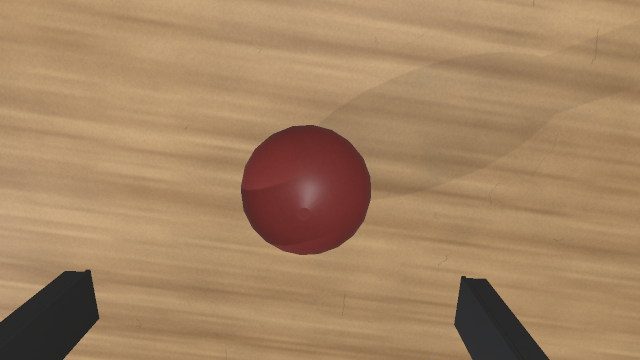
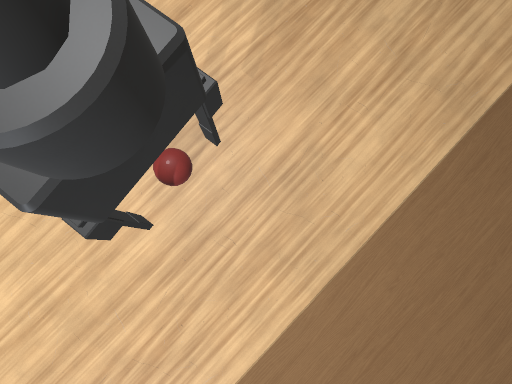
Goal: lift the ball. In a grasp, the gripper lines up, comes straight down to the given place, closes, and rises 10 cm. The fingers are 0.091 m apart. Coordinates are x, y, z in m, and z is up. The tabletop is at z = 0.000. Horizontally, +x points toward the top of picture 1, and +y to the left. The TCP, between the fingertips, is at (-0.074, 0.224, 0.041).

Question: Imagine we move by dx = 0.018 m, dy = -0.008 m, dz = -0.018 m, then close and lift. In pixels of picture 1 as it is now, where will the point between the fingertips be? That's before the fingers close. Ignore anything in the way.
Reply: (309, 205)

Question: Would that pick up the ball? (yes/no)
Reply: yes
